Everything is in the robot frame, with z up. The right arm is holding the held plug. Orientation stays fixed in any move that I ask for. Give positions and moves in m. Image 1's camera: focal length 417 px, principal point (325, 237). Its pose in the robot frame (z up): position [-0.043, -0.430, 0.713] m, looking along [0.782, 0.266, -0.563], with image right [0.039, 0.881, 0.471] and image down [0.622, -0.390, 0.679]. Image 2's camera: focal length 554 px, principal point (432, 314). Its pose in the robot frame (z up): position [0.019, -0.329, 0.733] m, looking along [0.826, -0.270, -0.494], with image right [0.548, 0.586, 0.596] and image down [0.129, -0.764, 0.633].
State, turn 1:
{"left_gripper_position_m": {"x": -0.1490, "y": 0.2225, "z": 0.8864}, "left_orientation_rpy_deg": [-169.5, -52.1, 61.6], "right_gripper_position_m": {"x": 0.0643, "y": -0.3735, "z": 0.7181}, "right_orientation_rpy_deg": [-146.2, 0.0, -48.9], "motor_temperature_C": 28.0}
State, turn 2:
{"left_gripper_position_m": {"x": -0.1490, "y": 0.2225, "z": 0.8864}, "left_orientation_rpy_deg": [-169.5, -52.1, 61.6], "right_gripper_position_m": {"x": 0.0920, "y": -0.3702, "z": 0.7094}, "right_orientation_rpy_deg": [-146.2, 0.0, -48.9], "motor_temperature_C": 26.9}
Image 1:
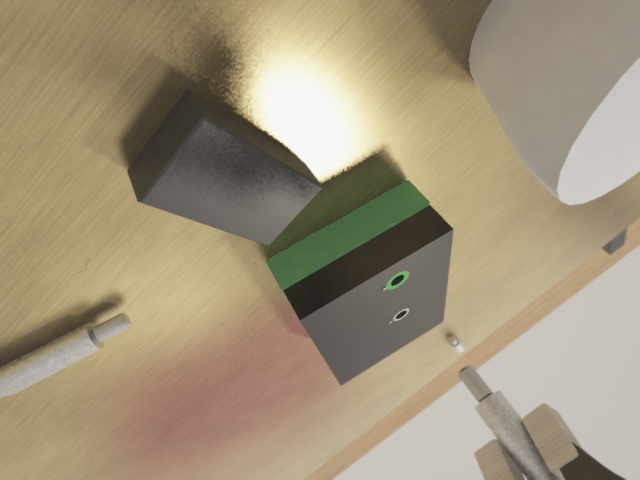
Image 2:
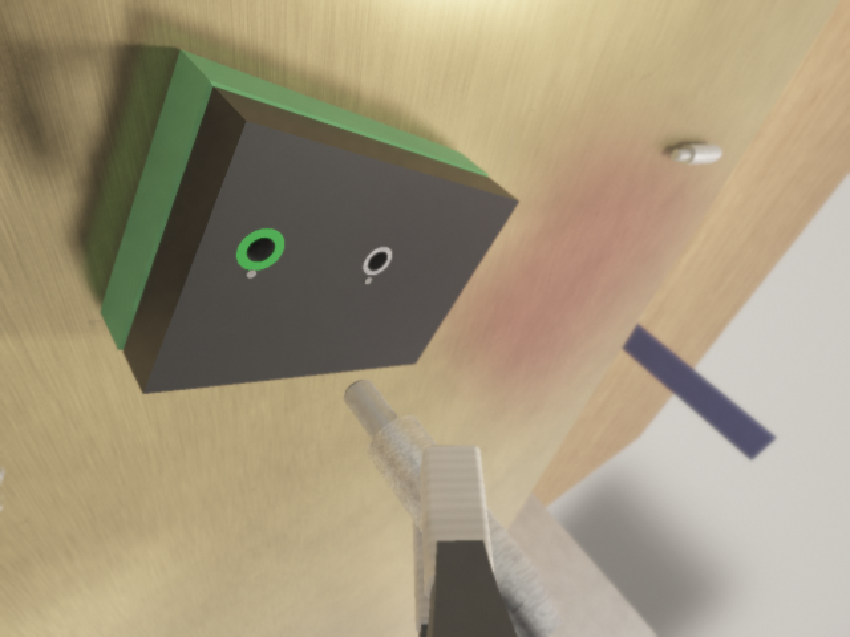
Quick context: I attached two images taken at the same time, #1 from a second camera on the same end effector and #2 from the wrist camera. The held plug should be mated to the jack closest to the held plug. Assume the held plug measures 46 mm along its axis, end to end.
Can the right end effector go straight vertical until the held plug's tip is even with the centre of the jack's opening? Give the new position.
{"x": 0.0920, "y": -0.3702, "z": 0.6701}
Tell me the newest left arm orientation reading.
[-169.5, -52.1, 61.6]
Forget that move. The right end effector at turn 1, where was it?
{"x": 0.0643, "y": -0.3735, "z": 0.7181}
